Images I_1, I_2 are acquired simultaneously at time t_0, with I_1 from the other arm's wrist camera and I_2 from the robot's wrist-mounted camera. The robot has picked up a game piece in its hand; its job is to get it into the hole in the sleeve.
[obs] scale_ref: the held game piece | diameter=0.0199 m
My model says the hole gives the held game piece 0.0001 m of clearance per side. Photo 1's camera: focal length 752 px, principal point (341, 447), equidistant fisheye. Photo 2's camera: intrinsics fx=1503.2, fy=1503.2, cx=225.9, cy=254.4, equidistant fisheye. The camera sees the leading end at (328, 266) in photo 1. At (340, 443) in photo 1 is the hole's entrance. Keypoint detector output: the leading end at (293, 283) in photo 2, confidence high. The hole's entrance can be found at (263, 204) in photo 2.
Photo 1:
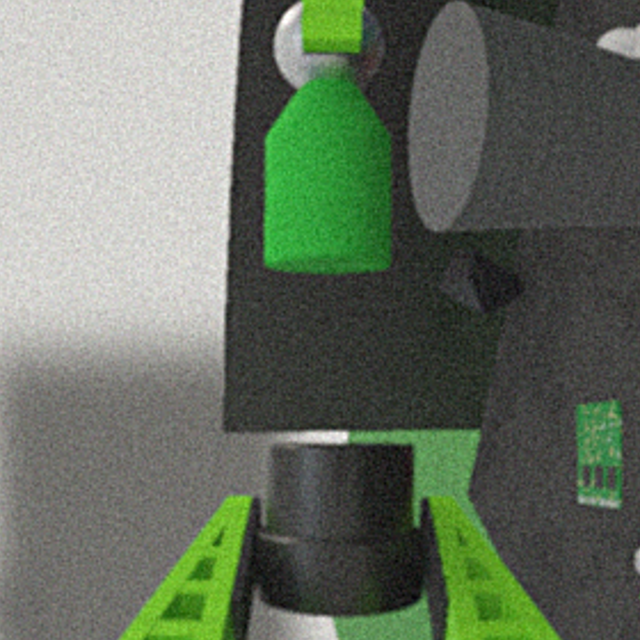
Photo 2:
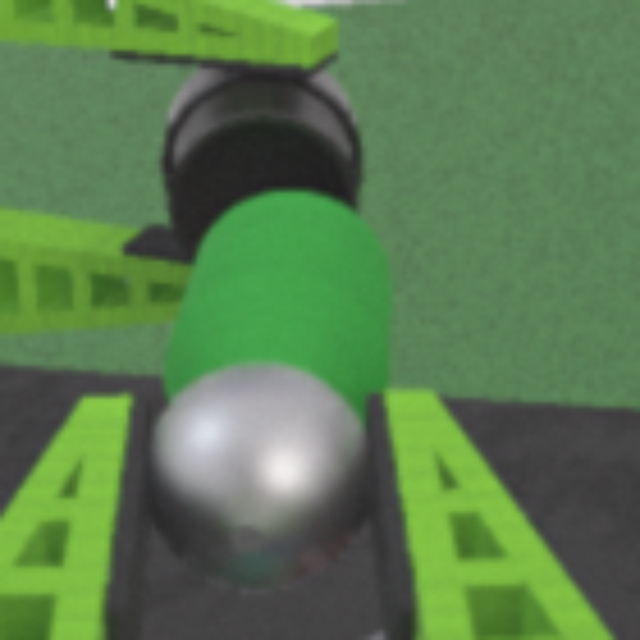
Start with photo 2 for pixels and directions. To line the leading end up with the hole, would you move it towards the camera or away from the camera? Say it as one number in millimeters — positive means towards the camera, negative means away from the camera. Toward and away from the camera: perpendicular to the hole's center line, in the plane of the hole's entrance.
-1.8

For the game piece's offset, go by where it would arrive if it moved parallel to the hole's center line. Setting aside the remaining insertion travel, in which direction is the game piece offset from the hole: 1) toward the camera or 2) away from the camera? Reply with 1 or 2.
1

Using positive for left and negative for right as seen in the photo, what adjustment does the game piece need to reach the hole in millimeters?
+2.7 mm

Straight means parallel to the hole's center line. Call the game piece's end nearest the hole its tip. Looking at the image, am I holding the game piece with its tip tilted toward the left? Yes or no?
No

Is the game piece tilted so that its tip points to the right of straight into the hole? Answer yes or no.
yes
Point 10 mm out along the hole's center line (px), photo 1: (340, 377)
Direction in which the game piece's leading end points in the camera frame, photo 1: [0.00, 0.99, 0.12]
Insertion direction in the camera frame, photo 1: [0.00, 1.00, 0.02]
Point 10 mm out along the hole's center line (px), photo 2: (264, 235)
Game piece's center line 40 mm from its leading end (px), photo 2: (256, 492)
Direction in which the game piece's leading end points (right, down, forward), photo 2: [0.11, -0.38, 0.92]
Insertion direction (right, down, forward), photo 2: [0.01, -0.38, 0.92]
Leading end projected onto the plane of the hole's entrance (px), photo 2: (286, 188)
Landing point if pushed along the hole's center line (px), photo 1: (328, 443)
